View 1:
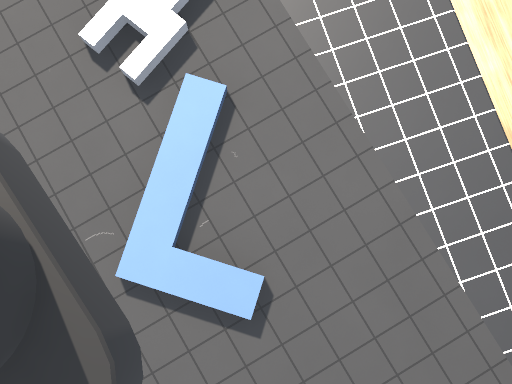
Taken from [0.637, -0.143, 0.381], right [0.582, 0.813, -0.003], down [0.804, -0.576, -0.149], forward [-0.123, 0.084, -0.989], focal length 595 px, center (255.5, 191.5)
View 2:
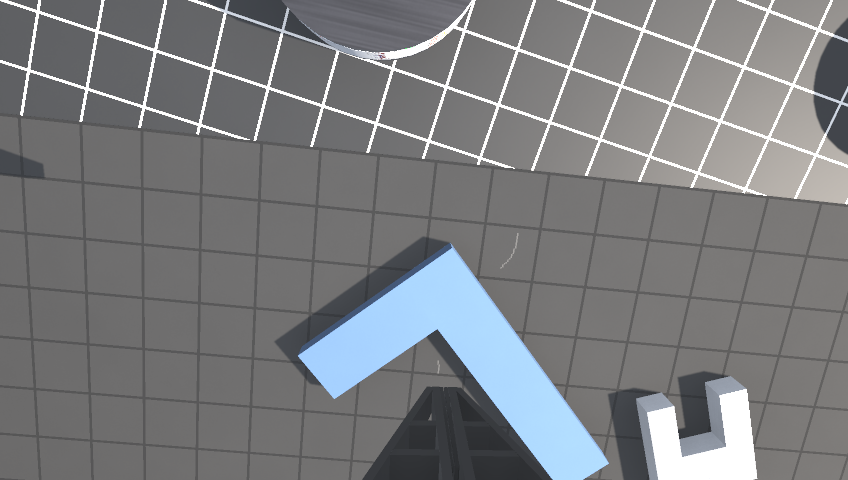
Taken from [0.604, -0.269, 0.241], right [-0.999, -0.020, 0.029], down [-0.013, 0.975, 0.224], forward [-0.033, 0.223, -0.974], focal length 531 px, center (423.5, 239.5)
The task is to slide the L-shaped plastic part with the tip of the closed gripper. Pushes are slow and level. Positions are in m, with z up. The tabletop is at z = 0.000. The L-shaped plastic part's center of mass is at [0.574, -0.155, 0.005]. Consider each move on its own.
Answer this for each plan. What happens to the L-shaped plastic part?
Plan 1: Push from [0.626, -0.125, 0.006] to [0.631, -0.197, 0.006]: It slides, and turns clockwise by about 35° (seen from above).
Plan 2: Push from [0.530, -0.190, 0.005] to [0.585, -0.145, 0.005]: It slides along with almost no turn.
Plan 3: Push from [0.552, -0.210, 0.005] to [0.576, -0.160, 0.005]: It slides, and turns counterclockwise by about 15° (seen from above).
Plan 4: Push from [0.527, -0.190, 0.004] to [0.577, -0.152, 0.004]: It slides along with almost no turn.
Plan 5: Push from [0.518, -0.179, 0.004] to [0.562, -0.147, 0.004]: It slides, and turns clockwise by about 15° (seen from above).
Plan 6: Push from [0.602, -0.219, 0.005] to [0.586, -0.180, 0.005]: It slides along with almost no turn.
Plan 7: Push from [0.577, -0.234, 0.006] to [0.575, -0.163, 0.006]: It slides, and turns counterclockwise by about 15° (seen from above).
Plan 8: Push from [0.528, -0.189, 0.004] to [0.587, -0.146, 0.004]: It slides along with almost no turn.
